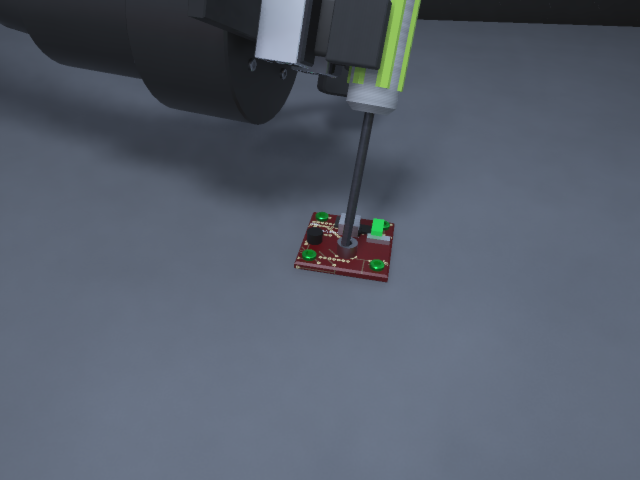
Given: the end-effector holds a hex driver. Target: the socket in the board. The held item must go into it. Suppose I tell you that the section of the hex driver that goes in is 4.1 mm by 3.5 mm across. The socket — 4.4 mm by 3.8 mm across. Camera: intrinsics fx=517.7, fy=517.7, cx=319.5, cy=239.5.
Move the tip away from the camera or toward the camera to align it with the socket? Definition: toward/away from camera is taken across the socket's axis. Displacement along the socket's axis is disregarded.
away
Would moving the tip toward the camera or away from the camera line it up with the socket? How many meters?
0.0047 m away
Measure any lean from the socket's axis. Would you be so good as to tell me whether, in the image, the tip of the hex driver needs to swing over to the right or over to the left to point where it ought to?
It needs to swing 5° over to the right.
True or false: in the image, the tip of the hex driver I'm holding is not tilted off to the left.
False
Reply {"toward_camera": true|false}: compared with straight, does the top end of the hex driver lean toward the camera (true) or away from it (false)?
{"toward_camera": false}
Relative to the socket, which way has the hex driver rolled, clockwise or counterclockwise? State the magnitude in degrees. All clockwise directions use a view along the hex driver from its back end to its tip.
Hard to tell from this view: probably between 22° clockwise and 22° counterclockwise. I'd look again from closer, or from another side.
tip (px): (344, 245)
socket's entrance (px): (347, 242)
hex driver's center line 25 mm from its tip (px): (355, 189)
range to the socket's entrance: 23.0 cm
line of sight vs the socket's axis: 55°
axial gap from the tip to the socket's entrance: 0.0015 m
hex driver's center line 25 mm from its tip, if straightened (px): (349, 195)
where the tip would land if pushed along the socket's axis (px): (344, 248)
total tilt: 21°
